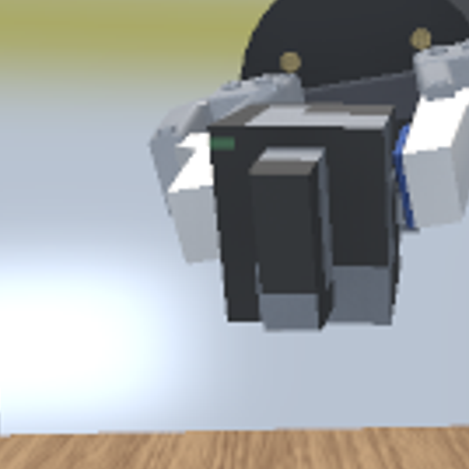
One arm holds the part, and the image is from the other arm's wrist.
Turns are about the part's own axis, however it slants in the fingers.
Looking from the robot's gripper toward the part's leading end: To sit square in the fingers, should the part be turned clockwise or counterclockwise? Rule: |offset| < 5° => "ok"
Clockwise
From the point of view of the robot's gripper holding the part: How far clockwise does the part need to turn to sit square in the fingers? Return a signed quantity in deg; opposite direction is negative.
9
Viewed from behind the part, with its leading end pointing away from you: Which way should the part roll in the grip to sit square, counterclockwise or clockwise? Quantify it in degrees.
9° clockwise
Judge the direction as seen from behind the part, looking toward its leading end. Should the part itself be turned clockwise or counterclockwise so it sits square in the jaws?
Clockwise
